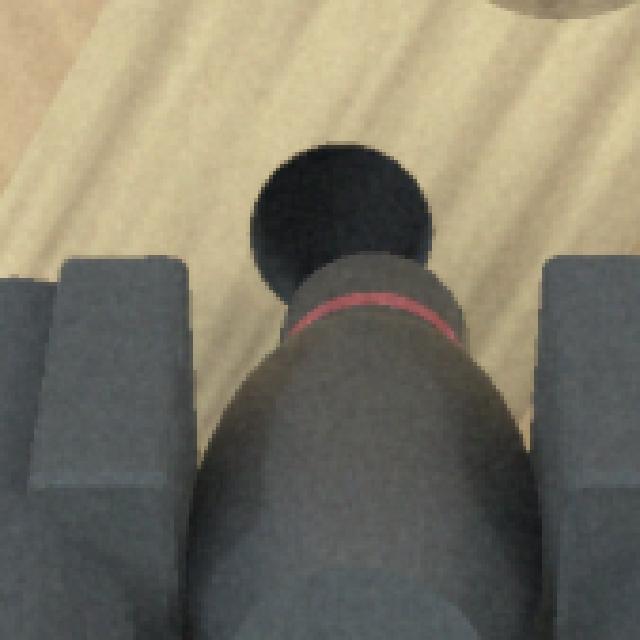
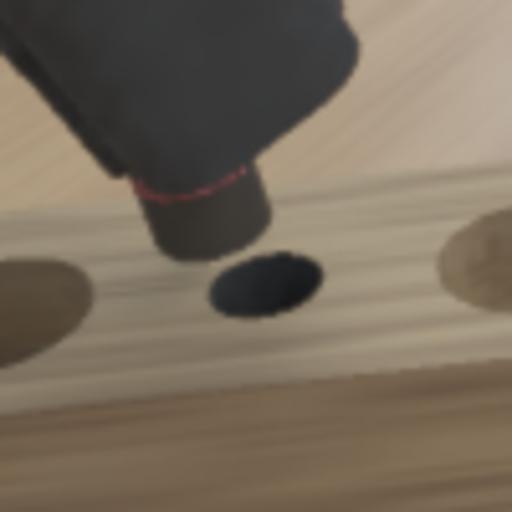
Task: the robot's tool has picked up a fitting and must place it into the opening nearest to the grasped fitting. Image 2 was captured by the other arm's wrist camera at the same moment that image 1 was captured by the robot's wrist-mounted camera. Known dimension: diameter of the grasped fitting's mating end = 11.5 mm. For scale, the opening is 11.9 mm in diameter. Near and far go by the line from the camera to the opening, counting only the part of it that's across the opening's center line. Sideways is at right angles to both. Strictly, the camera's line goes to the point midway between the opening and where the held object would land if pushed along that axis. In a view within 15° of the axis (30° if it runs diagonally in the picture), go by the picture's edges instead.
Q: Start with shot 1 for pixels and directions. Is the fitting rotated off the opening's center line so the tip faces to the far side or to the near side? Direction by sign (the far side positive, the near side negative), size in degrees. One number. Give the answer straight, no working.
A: -4

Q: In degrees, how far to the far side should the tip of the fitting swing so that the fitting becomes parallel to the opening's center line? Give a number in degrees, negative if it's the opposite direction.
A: 4
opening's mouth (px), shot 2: (266, 284)

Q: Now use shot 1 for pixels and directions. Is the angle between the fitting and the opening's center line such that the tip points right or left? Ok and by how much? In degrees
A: 2° right
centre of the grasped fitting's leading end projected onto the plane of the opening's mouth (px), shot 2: (236, 309)
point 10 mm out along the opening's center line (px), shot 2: (246, 203)

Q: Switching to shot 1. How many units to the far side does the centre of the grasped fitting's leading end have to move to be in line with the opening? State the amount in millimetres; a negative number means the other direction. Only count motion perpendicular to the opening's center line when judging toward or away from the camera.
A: -4.2

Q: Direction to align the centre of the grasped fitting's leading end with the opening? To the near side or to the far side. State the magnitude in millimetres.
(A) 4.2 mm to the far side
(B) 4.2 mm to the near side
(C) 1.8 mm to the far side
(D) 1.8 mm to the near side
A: B
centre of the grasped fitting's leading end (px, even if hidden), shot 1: (373, 338)
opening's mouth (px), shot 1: (340, 233)
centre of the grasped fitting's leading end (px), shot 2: (216, 230)
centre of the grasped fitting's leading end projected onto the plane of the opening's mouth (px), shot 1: (371, 295)

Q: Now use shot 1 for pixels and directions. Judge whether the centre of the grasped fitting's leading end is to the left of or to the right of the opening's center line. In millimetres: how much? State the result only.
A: 1.8 mm right

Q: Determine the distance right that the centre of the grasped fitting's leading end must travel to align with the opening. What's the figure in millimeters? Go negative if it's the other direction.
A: -1.8
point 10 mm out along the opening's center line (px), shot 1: (341, 274)
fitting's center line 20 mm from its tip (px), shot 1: (367, 474)

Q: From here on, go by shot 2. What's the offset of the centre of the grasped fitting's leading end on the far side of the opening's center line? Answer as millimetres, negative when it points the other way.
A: -3.1

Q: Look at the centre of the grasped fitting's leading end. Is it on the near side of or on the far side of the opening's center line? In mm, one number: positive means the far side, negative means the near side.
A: -3.1
